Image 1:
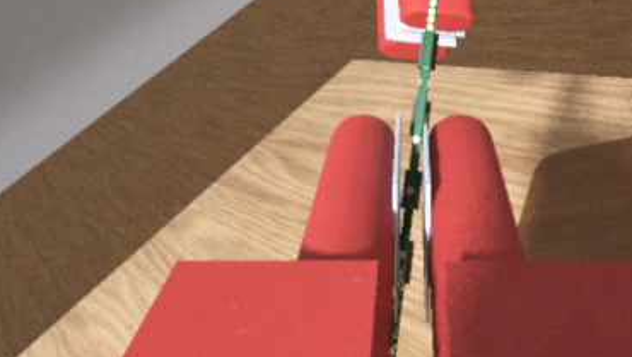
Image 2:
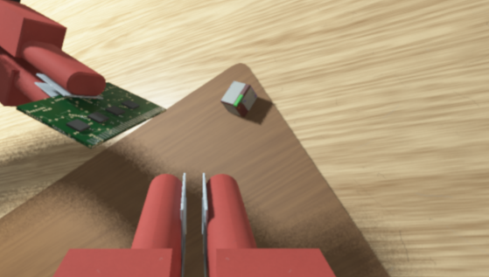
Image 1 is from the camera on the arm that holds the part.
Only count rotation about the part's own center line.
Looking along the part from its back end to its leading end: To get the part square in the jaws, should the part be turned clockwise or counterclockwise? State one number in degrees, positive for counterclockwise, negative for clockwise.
7
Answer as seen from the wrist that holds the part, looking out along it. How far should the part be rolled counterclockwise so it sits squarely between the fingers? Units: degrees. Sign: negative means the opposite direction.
7
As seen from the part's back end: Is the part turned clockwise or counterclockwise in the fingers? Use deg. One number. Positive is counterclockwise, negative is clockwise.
-7
